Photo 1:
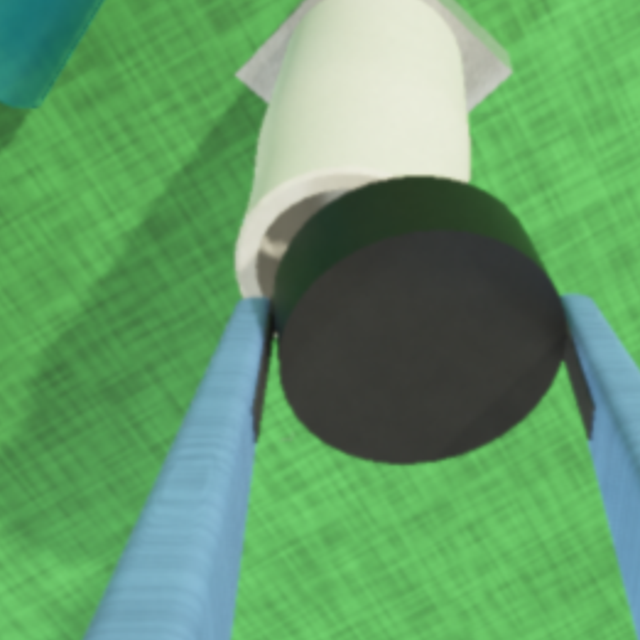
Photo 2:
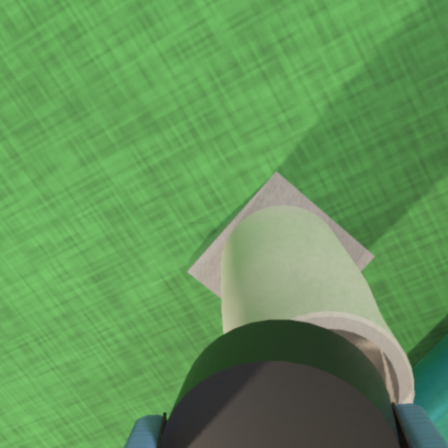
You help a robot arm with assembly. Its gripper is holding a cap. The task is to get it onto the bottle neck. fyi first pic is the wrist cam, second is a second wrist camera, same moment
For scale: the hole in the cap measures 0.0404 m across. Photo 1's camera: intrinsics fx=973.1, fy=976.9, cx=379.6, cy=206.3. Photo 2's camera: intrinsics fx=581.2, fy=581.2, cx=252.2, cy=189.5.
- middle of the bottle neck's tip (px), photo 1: [351, 273]
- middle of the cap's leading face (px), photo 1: [406, 291]
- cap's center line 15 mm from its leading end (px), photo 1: [422, 348]
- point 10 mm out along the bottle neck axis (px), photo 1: [347, 308]
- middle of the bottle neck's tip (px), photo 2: [324, 398]
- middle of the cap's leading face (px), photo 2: [284, 417]
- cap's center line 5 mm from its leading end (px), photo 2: [282, 432]
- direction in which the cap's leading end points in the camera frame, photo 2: [0.12, -0.22, 0.97]
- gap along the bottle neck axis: 5.3 mm
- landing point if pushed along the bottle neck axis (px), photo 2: [281, 402]
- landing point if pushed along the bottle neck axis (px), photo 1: [406, 273]
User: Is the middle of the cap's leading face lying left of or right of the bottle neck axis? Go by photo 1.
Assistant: right
